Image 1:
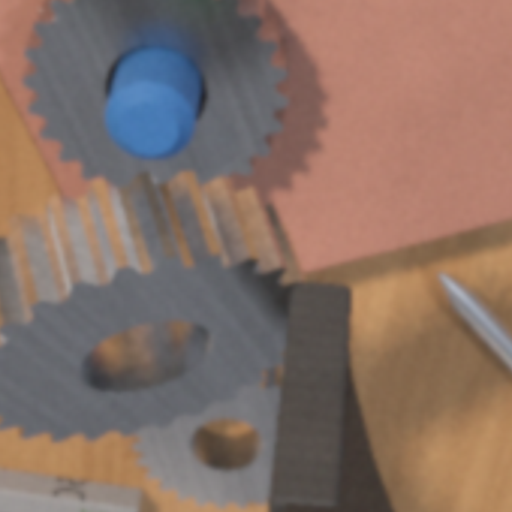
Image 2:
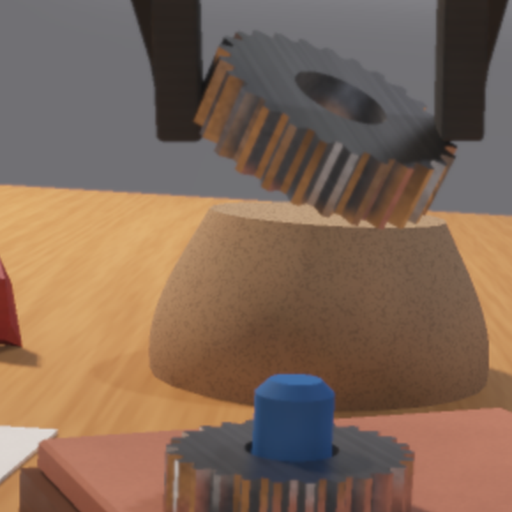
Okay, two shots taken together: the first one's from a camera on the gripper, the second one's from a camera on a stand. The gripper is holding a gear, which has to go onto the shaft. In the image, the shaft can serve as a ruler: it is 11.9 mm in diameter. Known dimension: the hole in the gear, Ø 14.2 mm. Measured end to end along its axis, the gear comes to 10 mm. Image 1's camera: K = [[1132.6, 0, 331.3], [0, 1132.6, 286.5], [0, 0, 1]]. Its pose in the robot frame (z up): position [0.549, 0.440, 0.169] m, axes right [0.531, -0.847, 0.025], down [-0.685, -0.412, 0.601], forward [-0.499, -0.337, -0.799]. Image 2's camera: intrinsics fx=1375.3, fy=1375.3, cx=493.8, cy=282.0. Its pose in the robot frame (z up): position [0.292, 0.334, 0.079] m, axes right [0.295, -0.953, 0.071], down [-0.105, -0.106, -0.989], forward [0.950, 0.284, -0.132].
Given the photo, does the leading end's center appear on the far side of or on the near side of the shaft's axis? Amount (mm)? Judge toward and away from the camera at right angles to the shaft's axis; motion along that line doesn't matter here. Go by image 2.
Far side, 0.1 mm
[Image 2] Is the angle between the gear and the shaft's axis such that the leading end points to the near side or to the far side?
Far side
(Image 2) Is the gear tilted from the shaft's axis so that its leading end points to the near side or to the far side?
Far side
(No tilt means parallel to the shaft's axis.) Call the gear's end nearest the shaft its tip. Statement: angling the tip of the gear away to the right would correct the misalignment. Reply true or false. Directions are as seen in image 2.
true
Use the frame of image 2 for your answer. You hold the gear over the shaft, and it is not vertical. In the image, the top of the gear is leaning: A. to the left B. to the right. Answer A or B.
B
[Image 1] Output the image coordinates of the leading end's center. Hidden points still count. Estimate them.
(124, 279)
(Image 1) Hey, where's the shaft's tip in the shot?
(148, 129)
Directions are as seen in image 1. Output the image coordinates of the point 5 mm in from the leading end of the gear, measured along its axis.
(135, 317)
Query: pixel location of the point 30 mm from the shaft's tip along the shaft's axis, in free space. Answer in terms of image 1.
(120, 261)
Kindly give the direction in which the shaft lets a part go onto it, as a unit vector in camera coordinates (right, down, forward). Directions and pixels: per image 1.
[-0.03, -0.60, 0.80]
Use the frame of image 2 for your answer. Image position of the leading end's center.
(313, 156)
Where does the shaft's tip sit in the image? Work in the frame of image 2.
(295, 379)
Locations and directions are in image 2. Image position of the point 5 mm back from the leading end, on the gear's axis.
(327, 127)
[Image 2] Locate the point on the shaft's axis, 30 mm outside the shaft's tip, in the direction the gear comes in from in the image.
(306, 178)
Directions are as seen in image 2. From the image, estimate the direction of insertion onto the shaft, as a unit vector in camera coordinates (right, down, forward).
[-0.07, 0.99, 0.13]
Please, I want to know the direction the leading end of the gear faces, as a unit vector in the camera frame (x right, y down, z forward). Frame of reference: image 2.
[-0.45, 0.80, 0.40]
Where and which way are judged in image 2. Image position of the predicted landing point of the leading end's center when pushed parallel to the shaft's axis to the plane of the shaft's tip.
(301, 379)
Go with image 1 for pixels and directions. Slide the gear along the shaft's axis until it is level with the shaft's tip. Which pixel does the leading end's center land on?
(154, 129)
